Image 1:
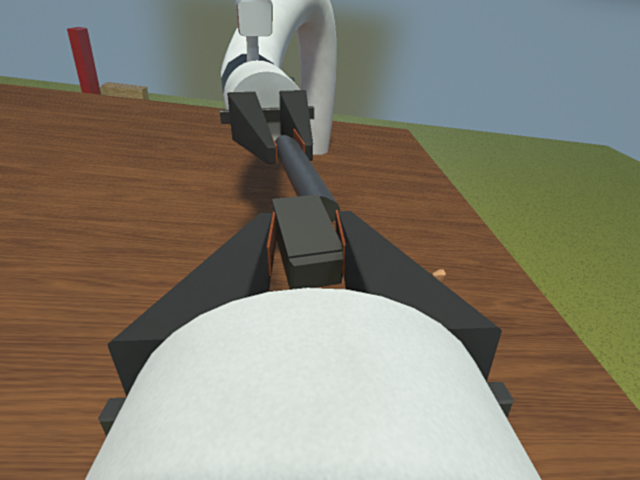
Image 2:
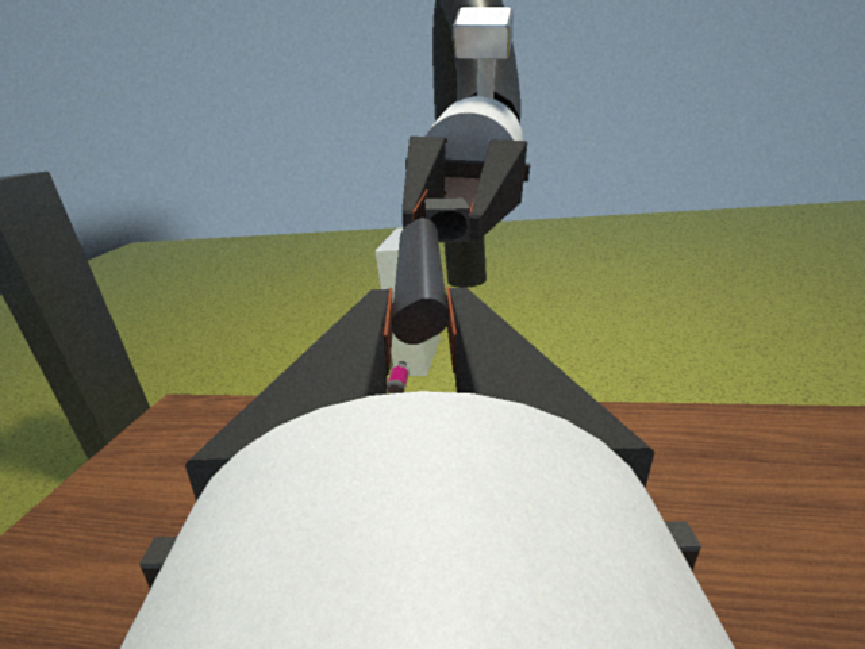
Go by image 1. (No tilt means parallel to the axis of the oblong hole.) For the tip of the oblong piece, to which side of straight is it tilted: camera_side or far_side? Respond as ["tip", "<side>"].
["tip", "camera_side"]

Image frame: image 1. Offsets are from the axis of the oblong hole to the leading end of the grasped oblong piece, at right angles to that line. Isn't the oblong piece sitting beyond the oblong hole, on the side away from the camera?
Yes

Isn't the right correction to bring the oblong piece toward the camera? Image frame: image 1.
Yes

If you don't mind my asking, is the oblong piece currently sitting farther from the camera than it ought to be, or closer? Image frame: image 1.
farther

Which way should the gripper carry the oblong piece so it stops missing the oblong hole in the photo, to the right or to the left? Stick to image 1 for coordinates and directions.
It should carry it to the left.

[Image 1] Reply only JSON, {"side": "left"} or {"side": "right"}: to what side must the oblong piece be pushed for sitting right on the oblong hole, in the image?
{"side": "left"}

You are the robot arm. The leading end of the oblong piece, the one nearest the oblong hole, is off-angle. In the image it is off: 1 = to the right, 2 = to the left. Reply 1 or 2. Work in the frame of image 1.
1

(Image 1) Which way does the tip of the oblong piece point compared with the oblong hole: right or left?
Right
